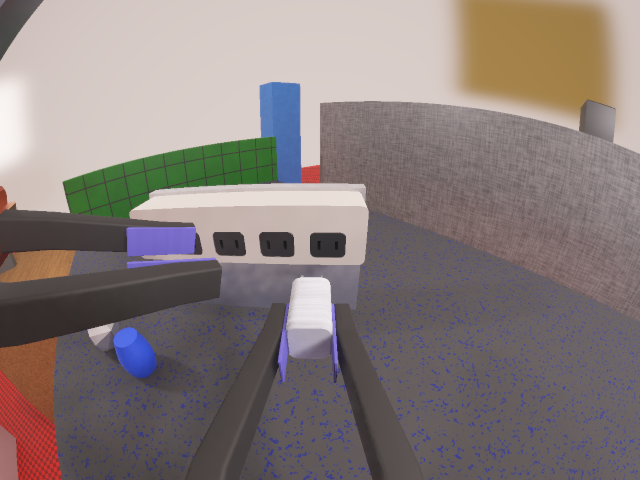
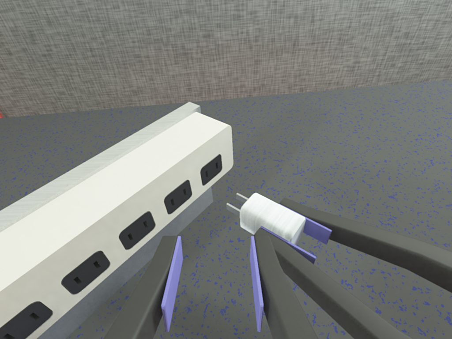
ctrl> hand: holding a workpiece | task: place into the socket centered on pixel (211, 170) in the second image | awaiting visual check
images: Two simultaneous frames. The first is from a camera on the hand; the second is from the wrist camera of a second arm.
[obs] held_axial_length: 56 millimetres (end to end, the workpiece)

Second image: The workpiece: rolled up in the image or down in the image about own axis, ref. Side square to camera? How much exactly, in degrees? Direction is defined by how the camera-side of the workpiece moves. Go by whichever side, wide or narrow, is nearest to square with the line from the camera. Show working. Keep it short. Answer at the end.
Across its leading end, its midline runs from (226, 206) to (237, 195)
Square to the camera, that would run from (227, 208) to (236, 192)
So it's rolled about 34° up in the image
So: up, 34°
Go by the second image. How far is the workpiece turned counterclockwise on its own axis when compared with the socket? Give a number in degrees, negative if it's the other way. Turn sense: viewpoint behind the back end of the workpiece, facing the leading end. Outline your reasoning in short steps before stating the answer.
Across its leading end, its midline runs from (226, 206) to (237, 195)
Matched to the socket, that would run from (226, 206) to (237, 195)
So it's rolled about 0°
So: 0
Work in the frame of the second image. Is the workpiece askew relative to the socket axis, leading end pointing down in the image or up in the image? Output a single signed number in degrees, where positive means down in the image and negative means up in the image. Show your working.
Leading end at (231, 200)
50 mm back along its center line: (289, 232)
If it were straight, that would be at (288, 233)
The difference has a component of 1.4 px up in the image
At about 1.45 px/mm, that's 1.4 / 1.45 = 1.0 mm
Its back end leans asin(1.0 / 50) = 1° that way, so its leading end points down in the image
So: 1
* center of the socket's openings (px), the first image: (327, 245)
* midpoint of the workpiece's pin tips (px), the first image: (312, 279)
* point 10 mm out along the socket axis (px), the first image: (327, 252)
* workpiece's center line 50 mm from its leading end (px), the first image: (309, 335)
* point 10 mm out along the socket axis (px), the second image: (221, 174)
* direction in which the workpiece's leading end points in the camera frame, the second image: [-0.78, -0.38, 0.49]
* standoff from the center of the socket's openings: 28.8 mm
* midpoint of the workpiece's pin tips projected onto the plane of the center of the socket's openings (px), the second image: (204, 185)
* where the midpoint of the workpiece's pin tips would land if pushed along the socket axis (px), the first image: (314, 256)
